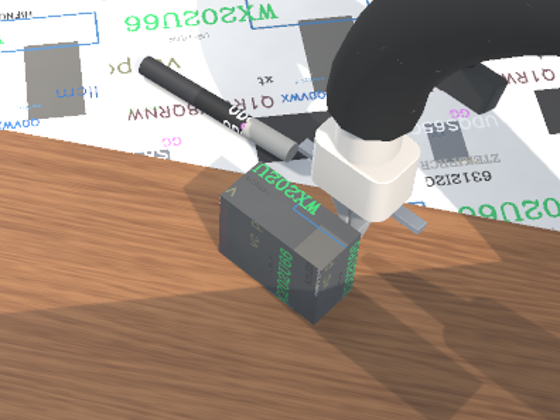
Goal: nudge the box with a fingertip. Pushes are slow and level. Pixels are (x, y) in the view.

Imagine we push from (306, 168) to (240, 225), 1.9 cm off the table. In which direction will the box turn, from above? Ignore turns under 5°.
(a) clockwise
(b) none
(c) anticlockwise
c
